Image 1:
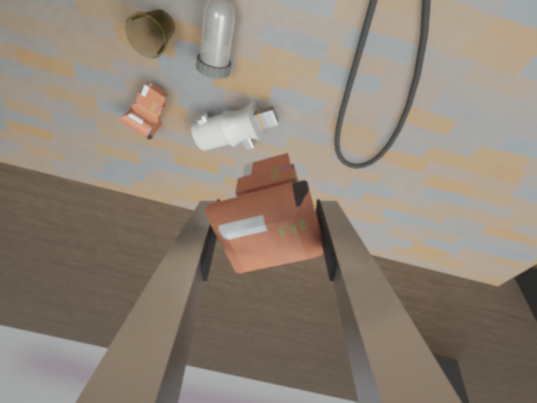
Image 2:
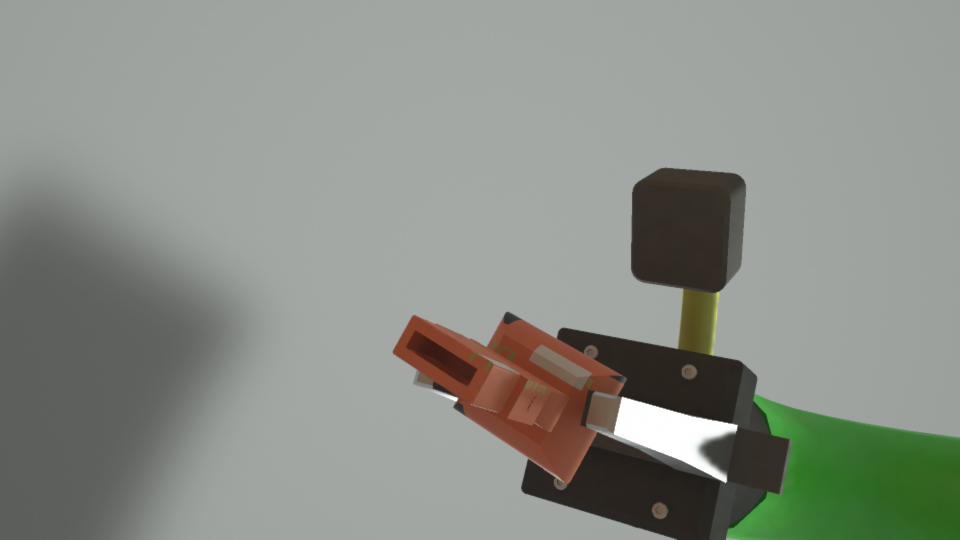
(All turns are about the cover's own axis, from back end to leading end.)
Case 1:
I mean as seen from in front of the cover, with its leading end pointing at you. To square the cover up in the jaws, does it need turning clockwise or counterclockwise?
counterclockwise

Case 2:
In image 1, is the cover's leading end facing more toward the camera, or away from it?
away

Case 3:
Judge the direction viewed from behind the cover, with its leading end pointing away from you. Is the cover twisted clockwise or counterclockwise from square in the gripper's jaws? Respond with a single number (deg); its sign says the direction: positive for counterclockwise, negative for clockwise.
+17
